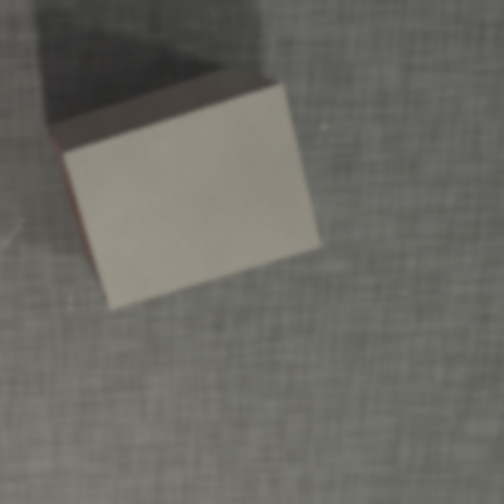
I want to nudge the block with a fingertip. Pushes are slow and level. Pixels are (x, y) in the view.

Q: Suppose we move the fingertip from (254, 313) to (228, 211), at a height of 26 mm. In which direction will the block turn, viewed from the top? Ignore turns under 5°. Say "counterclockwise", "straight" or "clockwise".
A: counterclockwise
